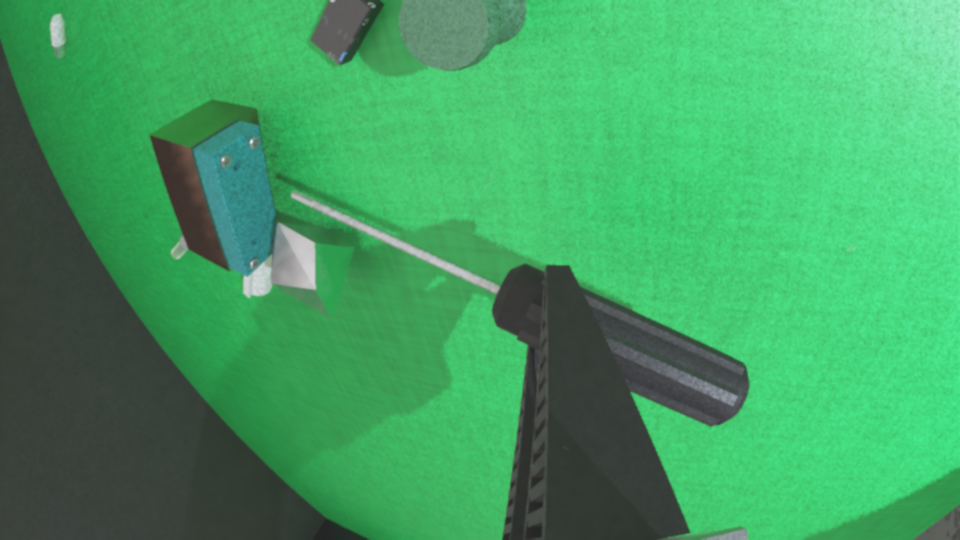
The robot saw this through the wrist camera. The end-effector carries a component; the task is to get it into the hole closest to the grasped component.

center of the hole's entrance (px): [236, 166]
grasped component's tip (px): [293, 193]
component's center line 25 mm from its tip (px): [347, 219]
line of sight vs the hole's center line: 44.1 degrees
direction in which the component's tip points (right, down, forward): [-0.89, -0.41, 0.20]
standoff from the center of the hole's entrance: 43.5 mm
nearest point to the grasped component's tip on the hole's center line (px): [311, 192]
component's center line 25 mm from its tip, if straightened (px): [349, 213]
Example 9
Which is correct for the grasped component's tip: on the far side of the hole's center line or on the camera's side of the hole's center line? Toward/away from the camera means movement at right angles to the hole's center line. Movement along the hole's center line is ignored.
camera's side
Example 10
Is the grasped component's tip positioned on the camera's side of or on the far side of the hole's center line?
camera's side
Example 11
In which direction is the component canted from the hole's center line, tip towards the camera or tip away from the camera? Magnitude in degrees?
0.3 degrees away
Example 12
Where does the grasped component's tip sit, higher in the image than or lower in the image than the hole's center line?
lower
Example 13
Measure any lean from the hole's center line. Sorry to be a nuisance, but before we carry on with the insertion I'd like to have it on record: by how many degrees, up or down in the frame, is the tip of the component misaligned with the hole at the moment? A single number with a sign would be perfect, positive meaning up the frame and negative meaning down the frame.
+4.4°
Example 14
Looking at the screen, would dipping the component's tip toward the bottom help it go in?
Yes
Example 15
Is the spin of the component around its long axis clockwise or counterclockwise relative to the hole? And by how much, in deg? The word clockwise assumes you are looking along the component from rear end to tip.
Hard to tell from this view: somewhere between 2.0 degrees counterclockwise and 48.0 degrees counterclockwise. I'd look again from closer, or from another side.
